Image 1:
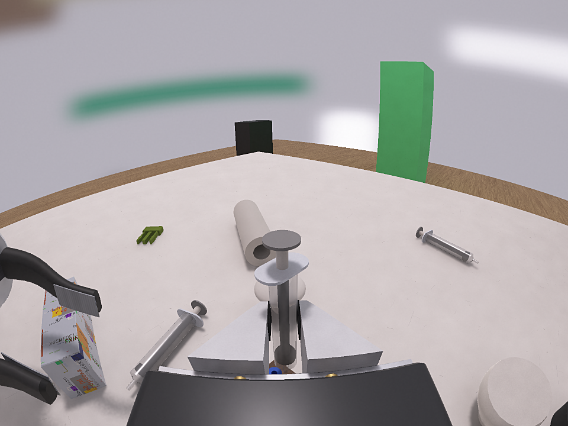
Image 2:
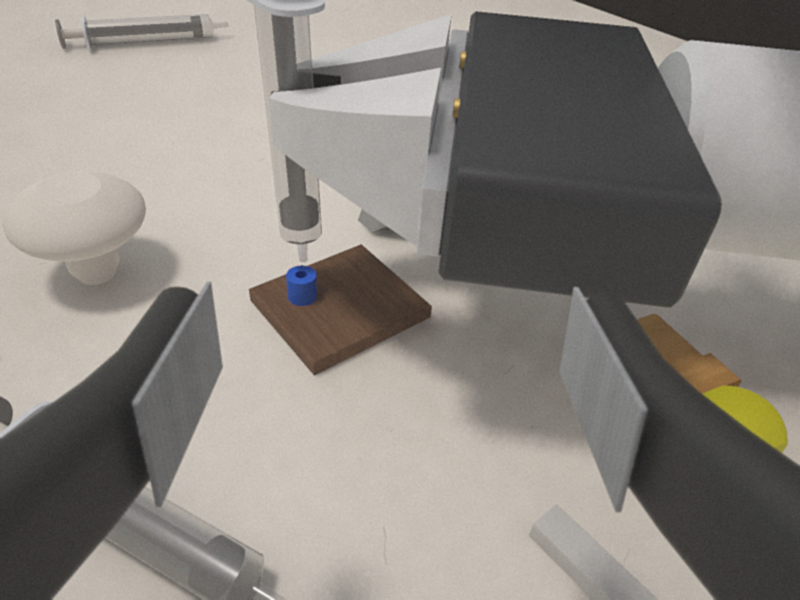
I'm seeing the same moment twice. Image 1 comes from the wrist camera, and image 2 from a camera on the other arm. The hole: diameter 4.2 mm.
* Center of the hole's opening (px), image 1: [274, 373]
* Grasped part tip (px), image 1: [285, 371]
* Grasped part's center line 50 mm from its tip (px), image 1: [284, 323]
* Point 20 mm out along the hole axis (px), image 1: [272, 357]
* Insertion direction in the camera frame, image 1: [0.02, 0.92, 0.40]
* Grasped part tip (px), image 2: [303, 259]
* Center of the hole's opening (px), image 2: [301, 274]
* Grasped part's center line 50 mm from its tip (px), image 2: [292, 130]
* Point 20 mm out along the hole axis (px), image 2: [298, 227]
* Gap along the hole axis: 0.2 mm
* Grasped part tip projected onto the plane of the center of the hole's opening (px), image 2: [303, 260]
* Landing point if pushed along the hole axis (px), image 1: [285, 371]
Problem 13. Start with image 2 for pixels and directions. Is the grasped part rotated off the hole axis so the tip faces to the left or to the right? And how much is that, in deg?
Right, 1 deg
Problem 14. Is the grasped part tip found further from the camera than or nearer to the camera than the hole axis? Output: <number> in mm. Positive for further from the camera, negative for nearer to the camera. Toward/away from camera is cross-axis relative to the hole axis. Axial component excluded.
7.9
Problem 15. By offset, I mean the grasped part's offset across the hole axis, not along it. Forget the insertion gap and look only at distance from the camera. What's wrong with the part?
Too far from the camera.
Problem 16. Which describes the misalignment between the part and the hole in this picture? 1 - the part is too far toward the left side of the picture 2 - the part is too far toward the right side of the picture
2
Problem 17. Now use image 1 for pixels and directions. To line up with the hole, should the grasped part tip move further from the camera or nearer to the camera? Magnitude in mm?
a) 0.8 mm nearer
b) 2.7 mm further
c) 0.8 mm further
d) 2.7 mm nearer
a
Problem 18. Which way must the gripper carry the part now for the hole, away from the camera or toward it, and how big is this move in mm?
Toward the camera, 0.8 mm.
